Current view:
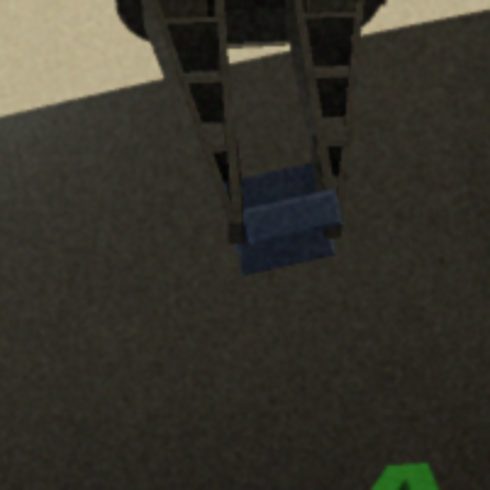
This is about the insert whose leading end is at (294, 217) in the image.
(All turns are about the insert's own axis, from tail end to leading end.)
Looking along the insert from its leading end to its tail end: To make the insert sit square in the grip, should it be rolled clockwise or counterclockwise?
Clockwise
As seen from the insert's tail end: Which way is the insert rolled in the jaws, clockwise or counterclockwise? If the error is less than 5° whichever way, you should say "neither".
Clockwise
